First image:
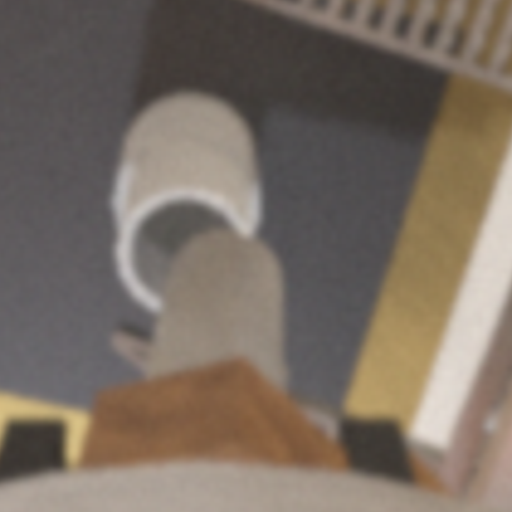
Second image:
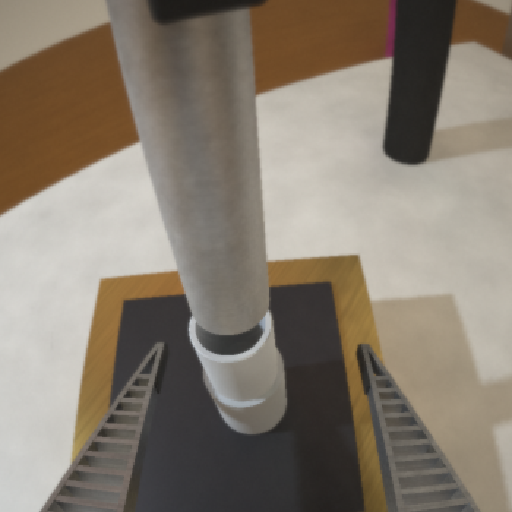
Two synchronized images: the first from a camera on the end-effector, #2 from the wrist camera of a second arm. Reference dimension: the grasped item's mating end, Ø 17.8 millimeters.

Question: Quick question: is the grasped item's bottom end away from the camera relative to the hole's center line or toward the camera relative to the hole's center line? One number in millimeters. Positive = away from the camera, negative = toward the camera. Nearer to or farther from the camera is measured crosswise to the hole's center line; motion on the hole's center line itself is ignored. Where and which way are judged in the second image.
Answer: -6.2

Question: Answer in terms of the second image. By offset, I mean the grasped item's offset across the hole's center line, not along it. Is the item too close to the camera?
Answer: Yes.

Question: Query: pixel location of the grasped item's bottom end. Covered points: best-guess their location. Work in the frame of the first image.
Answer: [224, 282]

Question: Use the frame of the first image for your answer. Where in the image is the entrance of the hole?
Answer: [185, 253]

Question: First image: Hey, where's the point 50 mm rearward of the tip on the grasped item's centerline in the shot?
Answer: [213, 404]

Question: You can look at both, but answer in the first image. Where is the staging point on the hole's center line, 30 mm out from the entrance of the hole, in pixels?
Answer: [183, 318]

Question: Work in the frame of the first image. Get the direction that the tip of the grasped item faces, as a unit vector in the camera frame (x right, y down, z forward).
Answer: [0.04, -0.37, 0.93]

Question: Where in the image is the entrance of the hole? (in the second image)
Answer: [230, 323]

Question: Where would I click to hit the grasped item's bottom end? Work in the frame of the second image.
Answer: [230, 304]

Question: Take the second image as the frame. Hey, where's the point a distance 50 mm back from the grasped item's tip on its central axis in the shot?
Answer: [192, 91]

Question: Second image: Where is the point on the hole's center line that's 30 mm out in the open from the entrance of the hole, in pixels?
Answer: [209, 250]

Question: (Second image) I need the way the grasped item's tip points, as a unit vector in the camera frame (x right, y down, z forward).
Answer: [0.05, 0.59, 0.80]

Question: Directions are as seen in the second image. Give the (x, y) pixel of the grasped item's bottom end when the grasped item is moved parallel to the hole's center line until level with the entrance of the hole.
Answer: [240, 341]

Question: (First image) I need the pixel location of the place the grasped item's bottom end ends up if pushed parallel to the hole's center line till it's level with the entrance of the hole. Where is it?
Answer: [223, 246]
